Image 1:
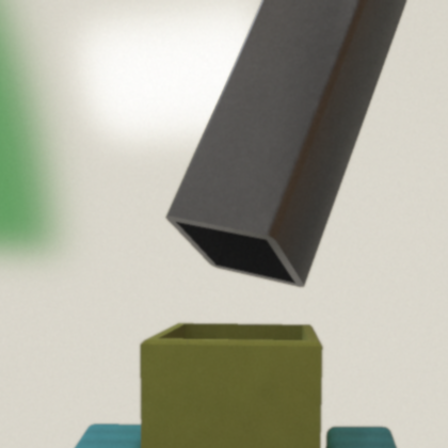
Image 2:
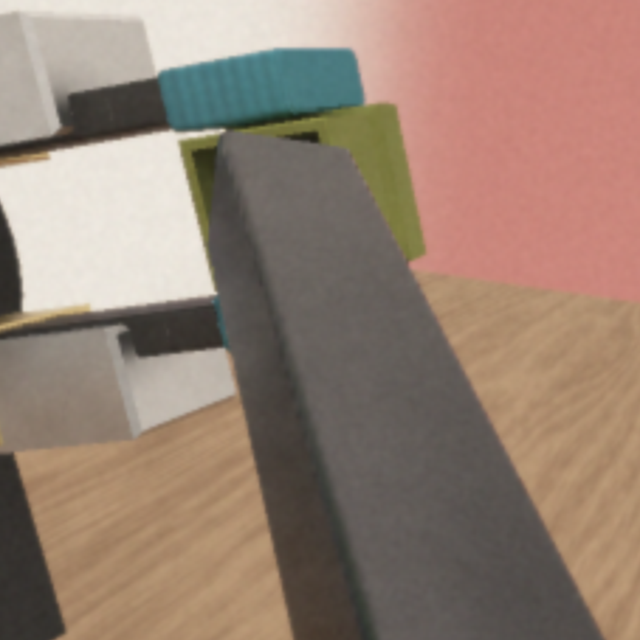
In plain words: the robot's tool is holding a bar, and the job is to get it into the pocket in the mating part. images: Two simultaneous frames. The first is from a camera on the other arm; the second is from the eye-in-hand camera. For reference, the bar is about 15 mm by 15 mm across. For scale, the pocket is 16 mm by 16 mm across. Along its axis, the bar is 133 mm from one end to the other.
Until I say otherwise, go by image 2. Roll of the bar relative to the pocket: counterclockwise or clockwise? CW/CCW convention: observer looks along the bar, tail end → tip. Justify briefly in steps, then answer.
Across its tip, its midline runs from (212, 192) to (344, 209)
Matched to the pocket, that would run from (215, 215) to (342, 187)
So it's rolled about 21° clockwise
=> clockwise
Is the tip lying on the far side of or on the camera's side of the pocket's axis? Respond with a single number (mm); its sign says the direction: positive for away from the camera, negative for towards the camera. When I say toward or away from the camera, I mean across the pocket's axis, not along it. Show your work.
Image 2: tip at (279, 201), pocket at (269, 205)
Image 1: tip at (238, 253), pocket at (239, 330)
Let g be the gap along the axis, d the offset away from image 2's camera, and s the offset downward in image 2
s ≈ -0.3 mm
In image 2 it looks -1.3 mm out along the axis: 0.3 g + 0.95 d = -1.3
In image 1 it looks 9.9 mm out along the axis: 0.99 g - 0.11 d = 9.9
Solving: g = 9.5 mm, d = -4.4 mm
=> -4.4
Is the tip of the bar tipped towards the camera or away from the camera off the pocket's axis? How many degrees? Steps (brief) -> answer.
Tip at (279, 201)
50 mm back along its center line: (345, 383)
If it were straight, that would be at (100, 237)
The difference has a component of 171.8 px towards the camera
At about 11.33 px/mm, that's 171.8 / 11.33 = 15.2 mm
Its tail end leans asin(15.2 / 50) = 18° that way, so its tip points away from the camera
=> away, 18 degrees
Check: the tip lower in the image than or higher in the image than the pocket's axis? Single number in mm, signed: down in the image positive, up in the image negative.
-0.3
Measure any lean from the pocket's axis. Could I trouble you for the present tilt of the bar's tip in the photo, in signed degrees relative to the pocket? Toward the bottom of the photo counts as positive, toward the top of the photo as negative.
-20°
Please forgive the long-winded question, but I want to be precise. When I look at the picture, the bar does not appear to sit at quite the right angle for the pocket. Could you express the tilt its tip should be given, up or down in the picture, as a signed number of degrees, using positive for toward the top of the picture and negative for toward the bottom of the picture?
-20°
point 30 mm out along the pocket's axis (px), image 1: (240, 74)
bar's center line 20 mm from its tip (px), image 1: (289, 124)
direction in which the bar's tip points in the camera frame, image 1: [-0.33, 0.91, -0.24]
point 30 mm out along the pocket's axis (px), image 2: (180, 223)
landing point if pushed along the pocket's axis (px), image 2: (302, 196)
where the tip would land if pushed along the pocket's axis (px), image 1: (238, 327)
